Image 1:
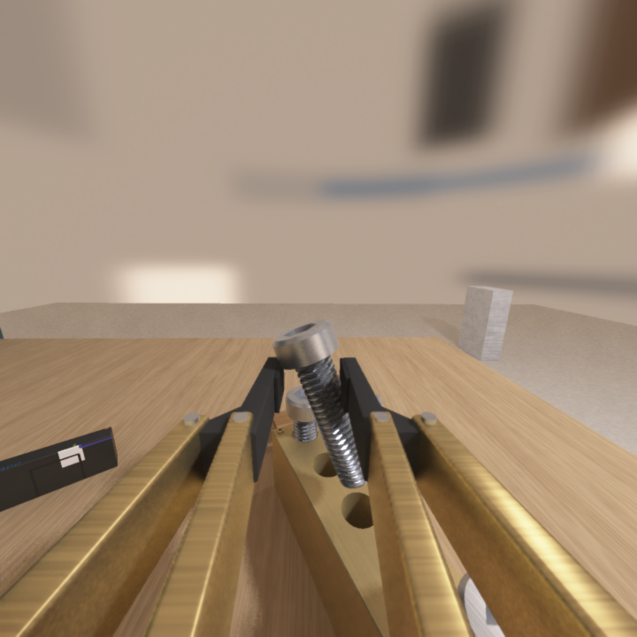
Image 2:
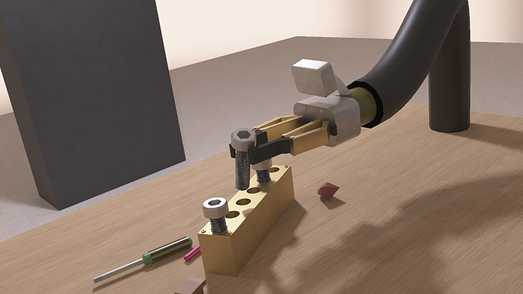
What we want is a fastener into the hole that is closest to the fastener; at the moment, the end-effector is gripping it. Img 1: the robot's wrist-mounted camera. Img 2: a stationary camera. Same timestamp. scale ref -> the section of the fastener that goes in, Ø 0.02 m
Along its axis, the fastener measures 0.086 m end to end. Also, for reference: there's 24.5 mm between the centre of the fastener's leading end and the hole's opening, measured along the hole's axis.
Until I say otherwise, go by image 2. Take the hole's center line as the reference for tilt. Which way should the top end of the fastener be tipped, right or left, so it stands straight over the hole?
It should be tipped left.

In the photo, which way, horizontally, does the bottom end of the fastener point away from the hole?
Left

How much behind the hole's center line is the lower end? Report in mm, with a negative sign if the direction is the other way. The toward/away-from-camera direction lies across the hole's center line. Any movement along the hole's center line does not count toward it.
-2.6

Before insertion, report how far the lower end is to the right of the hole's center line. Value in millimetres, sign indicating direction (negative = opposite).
1.6

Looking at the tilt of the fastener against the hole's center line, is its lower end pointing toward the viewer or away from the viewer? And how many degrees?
away, 20°

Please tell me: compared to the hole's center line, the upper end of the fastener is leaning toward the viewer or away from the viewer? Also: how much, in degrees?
toward, 20°
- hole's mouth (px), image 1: (359, 509)
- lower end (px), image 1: (356, 474)
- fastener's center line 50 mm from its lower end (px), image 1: (325, 393)
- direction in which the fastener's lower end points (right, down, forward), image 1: [0.35, 0.93, 0.16]
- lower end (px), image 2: (242, 186)
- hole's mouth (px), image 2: (243, 201)
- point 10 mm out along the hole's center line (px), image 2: (242, 195)
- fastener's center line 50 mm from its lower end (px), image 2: (243, 157)
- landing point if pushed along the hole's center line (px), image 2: (244, 202)
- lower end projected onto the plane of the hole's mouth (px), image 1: (354, 509)

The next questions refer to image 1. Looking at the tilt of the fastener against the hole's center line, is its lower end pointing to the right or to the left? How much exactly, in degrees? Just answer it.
right, 21°
